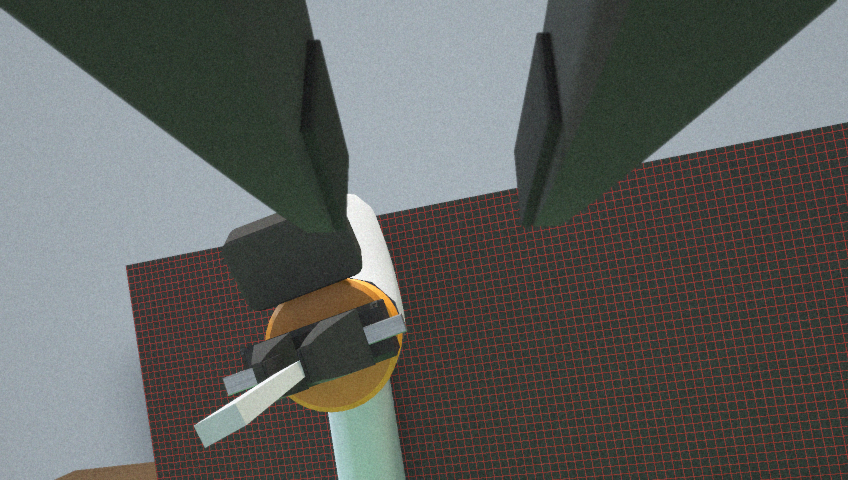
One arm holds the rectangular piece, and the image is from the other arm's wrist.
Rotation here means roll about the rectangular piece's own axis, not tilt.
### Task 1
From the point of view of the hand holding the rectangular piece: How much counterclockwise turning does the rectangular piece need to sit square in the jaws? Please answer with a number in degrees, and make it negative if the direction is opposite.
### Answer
9
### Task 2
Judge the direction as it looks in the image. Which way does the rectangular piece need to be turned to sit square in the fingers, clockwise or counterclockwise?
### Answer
clockwise
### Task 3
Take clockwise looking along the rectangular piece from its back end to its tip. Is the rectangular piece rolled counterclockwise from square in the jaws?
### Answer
no
